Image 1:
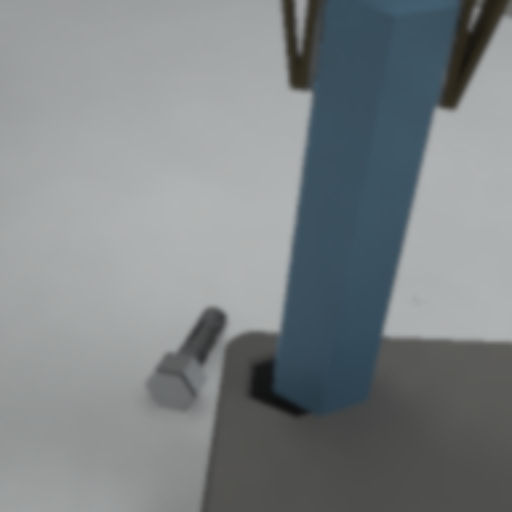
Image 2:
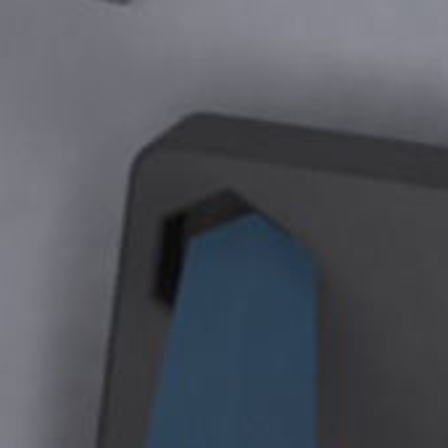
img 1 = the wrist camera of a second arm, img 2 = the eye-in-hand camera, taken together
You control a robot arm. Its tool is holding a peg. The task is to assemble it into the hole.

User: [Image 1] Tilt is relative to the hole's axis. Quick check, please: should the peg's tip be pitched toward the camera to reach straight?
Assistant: Yes
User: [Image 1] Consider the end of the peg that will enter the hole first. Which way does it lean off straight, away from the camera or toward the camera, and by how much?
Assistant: Away from the camera, 9°
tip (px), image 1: (321, 375)
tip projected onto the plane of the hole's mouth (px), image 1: (321, 383)
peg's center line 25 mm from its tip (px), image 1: (338, 285)
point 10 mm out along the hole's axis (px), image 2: (211, 283)
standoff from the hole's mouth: 1.9 mm
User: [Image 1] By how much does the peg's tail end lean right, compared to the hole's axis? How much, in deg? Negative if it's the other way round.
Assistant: 5
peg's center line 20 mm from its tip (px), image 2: (242, 339)
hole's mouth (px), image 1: (298, 379)
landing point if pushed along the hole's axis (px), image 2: (249, 280)
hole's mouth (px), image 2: (220, 268)
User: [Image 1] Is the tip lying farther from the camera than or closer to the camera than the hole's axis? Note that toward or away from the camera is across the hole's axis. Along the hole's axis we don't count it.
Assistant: closer
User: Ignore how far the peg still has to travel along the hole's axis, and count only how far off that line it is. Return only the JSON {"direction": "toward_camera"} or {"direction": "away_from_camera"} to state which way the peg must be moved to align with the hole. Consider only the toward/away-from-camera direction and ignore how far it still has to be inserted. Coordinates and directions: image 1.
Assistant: {"direction": "away_from_camera"}
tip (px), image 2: (248, 282)
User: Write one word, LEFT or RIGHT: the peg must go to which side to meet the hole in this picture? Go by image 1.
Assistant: LEFT
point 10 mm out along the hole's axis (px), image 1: (300, 339)
